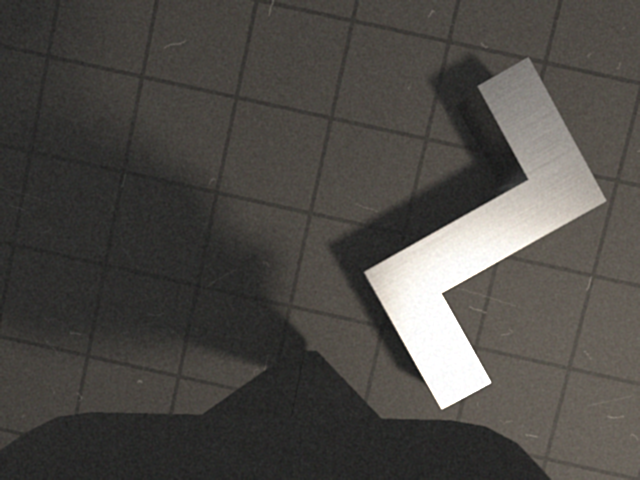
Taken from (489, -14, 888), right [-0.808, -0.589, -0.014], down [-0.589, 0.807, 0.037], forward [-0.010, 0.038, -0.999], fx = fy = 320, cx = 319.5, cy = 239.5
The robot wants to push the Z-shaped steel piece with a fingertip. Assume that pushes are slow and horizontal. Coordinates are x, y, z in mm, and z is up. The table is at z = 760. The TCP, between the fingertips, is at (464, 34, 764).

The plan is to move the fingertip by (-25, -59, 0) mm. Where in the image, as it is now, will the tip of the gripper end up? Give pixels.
(445, 282)

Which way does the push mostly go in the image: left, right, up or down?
right

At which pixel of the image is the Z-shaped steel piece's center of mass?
(472, 236)

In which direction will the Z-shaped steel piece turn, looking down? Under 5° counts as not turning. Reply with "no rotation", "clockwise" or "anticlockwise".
anticlockwise

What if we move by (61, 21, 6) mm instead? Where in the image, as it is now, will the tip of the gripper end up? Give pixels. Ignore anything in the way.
(138, 322)
